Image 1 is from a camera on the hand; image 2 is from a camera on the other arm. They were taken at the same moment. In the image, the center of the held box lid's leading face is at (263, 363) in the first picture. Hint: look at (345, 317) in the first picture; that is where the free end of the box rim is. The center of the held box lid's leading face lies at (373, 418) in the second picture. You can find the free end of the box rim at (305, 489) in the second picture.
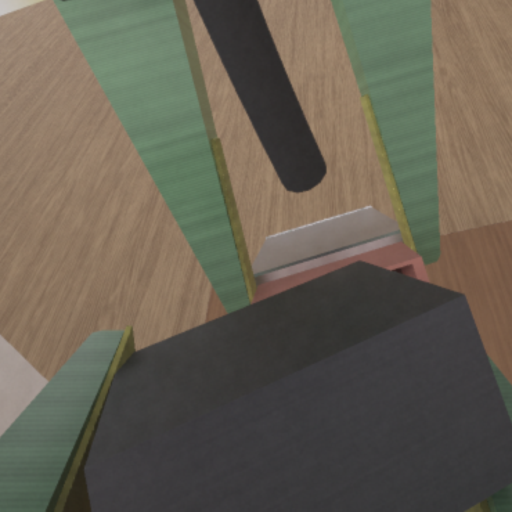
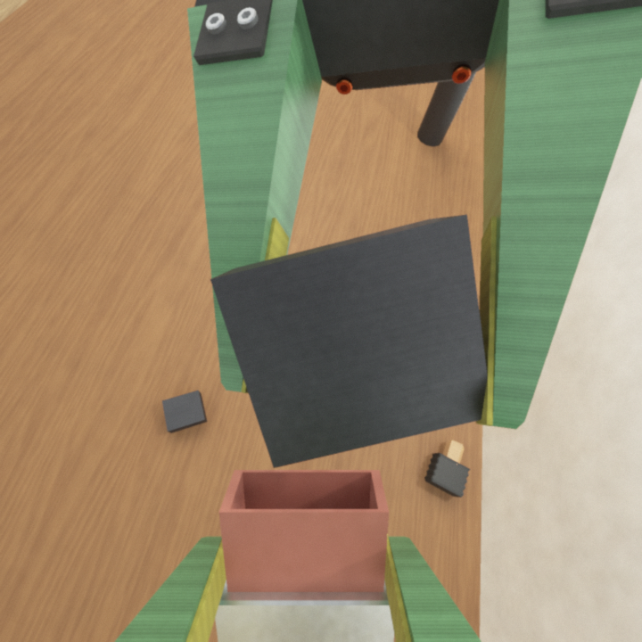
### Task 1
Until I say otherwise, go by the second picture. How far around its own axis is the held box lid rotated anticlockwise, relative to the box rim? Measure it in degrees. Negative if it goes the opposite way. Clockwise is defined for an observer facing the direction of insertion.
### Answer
+2
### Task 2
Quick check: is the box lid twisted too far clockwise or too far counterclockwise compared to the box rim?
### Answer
counterclockwise
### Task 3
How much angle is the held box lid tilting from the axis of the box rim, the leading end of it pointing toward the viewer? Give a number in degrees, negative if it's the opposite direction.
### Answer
0
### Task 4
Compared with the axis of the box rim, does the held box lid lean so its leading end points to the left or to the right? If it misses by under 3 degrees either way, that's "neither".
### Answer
right
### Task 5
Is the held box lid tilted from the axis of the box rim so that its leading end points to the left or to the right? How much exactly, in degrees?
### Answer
right, 14 degrees
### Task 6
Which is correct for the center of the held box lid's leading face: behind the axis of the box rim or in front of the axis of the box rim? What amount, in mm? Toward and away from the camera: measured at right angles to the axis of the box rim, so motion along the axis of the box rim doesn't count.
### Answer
in front, 1.5 mm
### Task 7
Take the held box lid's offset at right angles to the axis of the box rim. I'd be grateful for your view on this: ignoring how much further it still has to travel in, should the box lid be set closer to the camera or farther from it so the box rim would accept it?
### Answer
farther
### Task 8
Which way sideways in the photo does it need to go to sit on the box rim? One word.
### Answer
left
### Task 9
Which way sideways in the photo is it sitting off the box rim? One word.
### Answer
right
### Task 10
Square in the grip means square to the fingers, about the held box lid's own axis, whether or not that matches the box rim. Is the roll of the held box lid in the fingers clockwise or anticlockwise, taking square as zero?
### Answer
anticlockwise
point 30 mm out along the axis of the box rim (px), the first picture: (363, 381)
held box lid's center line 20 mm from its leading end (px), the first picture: (291, 413)
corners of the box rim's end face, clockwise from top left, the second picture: (234, 470), (379, 470), (389, 512), (218, 512)
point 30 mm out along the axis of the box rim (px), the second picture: (303, 359)
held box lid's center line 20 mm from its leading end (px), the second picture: (351, 321)
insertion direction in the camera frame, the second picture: [0.00, 0.96, 0.28]
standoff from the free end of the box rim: 18.6 mm
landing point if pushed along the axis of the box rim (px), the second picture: (369, 497)
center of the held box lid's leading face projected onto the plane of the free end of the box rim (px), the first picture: (271, 326)
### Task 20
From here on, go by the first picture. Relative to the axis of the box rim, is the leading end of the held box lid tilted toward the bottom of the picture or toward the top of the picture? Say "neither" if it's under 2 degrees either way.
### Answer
down
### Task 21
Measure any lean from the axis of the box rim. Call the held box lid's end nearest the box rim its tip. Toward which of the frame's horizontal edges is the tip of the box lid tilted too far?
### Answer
Toward the bottom edge
